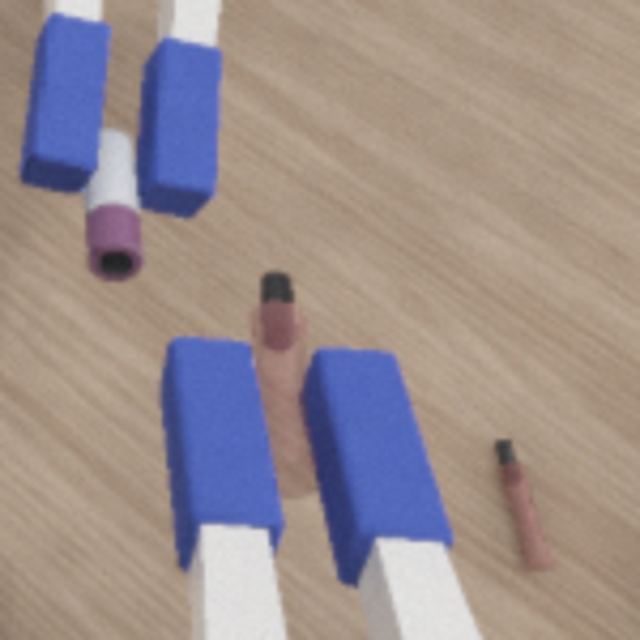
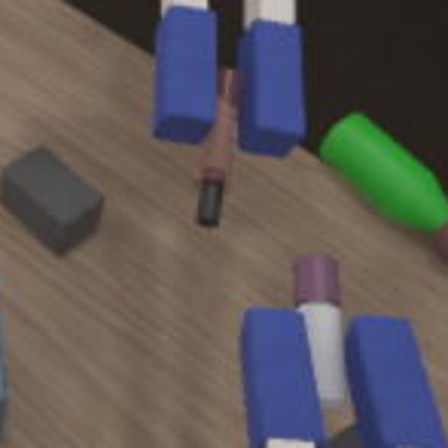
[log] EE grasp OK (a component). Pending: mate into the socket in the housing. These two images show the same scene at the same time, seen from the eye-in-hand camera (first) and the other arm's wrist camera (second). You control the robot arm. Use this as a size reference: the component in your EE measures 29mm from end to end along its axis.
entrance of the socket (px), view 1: (115, 263)
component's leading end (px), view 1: (276, 282)
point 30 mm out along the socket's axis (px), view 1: (130, 461)
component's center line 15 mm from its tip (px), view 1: (280, 375)
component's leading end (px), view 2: (207, 223)
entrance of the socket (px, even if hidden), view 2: (315, 261)
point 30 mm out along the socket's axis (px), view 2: (306, 107)
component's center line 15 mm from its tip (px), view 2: (218, 145)
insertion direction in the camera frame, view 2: [-0.08, 0.88, -0.47]
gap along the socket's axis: 0.33 cm
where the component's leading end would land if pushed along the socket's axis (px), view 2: (207, 242)
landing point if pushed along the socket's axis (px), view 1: (272, 263)
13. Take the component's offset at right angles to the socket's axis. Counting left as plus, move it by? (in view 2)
-17.2 mm
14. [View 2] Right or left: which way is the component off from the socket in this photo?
It's off to the left.
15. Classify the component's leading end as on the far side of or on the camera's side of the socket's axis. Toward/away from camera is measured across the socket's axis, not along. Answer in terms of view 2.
camera's side
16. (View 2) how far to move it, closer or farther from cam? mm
farther, 8.8 mm
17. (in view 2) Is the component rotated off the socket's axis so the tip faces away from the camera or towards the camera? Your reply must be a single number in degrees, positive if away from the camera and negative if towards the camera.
-3
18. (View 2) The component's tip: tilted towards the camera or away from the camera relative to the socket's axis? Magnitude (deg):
3 degrees towards
